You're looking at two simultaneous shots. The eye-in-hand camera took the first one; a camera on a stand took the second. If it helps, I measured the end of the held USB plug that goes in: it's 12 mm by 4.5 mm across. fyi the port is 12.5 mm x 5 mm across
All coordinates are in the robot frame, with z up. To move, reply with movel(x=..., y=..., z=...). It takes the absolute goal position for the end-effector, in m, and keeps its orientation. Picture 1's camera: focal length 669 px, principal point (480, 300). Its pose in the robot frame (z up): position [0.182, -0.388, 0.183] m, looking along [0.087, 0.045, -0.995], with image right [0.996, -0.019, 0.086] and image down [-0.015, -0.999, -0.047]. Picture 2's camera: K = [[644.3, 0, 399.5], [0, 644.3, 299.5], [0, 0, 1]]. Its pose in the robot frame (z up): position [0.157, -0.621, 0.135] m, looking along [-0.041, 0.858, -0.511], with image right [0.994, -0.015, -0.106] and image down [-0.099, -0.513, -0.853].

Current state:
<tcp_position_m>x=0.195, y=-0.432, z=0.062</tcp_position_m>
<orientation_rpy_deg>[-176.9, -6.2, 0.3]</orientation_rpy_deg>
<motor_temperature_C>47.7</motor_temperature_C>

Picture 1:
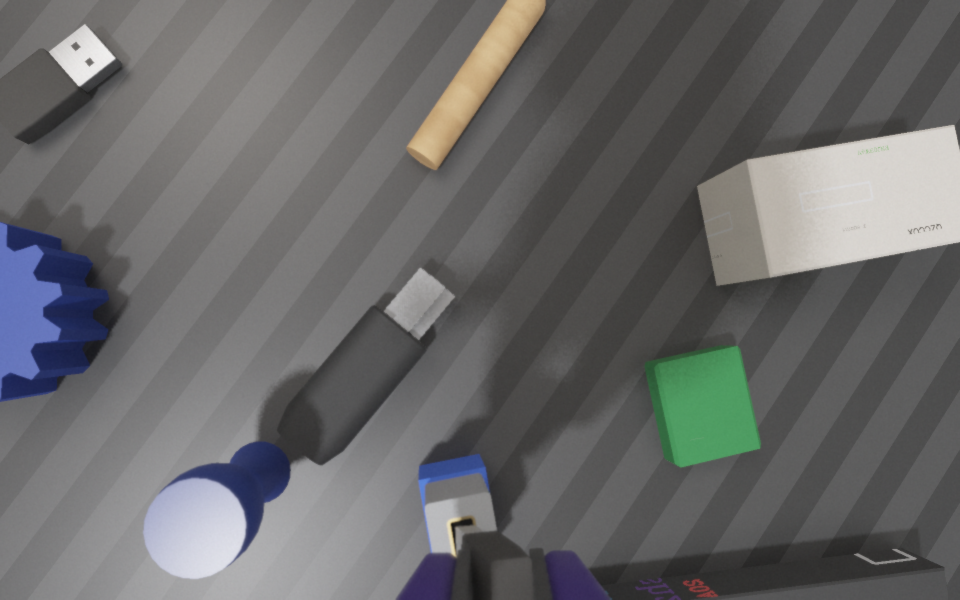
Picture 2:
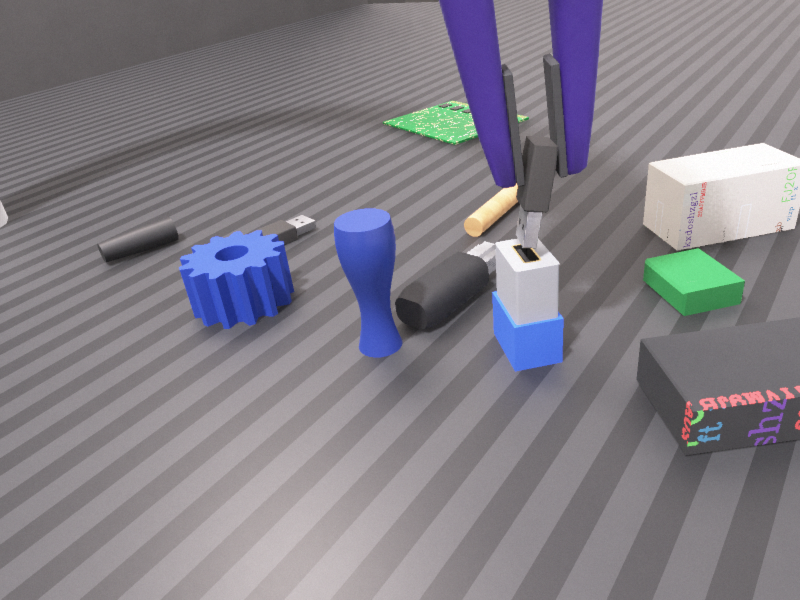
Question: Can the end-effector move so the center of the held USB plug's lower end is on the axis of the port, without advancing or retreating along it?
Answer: movel(x=0.195, y=-0.432, z=0.062)

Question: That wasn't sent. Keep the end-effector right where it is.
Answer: movel(x=0.195, y=-0.432, z=0.062)
